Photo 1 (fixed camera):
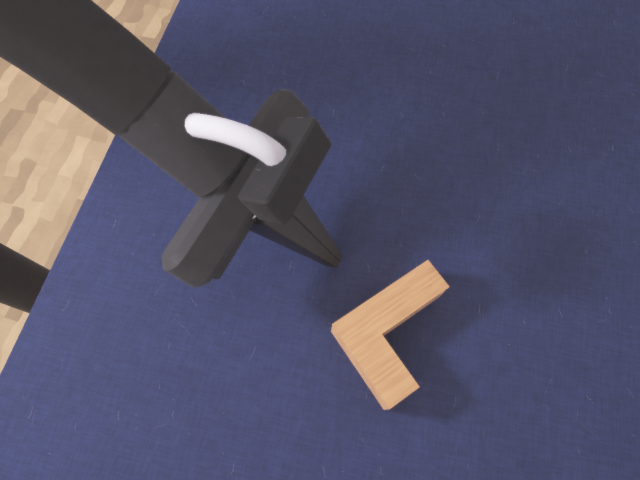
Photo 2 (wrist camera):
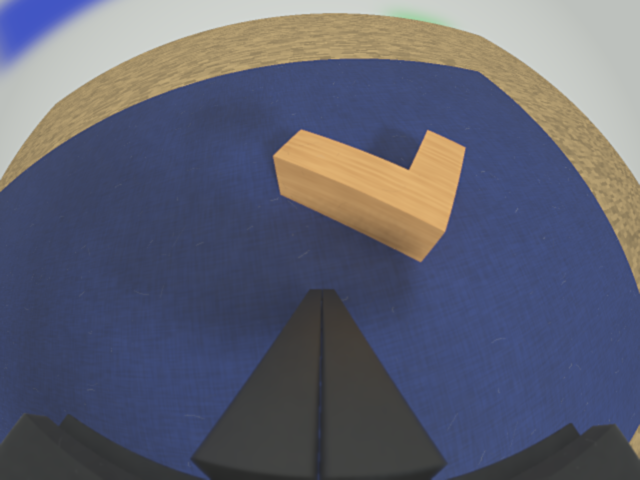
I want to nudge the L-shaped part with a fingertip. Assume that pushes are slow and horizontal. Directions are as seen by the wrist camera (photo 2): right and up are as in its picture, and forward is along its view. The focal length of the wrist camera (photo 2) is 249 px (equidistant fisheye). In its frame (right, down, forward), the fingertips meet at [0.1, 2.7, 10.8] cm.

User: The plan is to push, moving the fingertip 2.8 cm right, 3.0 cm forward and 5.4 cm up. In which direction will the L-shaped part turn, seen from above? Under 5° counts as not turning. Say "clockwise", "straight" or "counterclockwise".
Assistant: clockwise

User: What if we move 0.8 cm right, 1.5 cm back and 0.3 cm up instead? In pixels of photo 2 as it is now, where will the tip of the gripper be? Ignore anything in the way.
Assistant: [342, 302]
